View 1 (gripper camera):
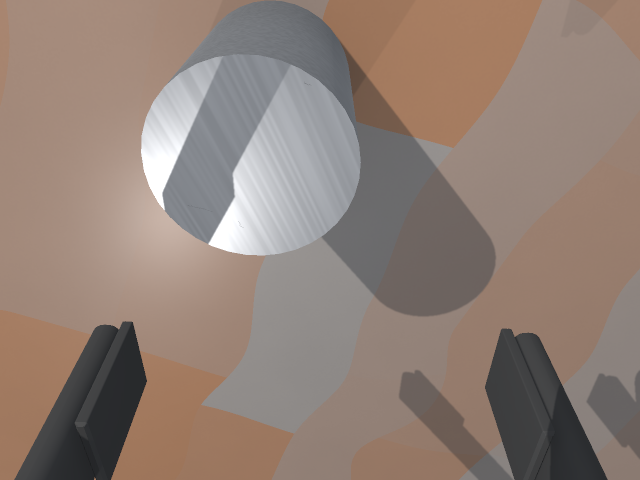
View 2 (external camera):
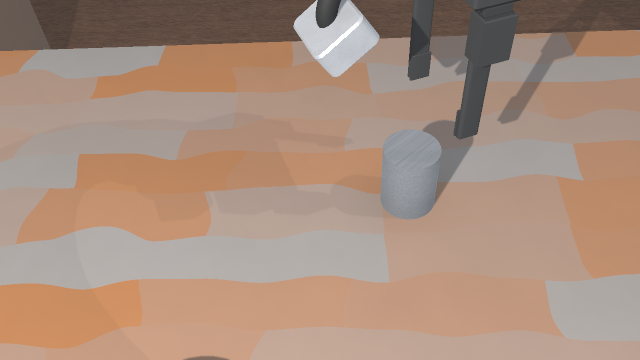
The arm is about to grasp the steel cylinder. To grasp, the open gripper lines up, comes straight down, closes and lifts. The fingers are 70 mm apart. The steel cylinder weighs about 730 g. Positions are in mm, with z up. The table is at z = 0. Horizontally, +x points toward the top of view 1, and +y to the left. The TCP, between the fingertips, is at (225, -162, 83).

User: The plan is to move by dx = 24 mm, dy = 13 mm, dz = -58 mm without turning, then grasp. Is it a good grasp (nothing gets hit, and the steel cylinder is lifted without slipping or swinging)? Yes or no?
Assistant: Yes

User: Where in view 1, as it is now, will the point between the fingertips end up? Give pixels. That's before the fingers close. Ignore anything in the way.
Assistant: (271, 129)

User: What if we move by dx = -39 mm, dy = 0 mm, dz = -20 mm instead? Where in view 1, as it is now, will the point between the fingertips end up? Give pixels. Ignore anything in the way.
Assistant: (318, 403)

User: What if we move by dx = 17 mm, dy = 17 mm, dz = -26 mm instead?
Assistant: (239, 212)

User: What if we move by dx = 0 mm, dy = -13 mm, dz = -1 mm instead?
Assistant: (380, 350)

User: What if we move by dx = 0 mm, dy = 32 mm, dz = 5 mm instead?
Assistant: (148, 371)

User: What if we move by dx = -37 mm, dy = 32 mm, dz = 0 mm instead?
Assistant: (185, 462)

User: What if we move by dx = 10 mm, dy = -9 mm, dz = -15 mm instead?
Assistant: (359, 271)
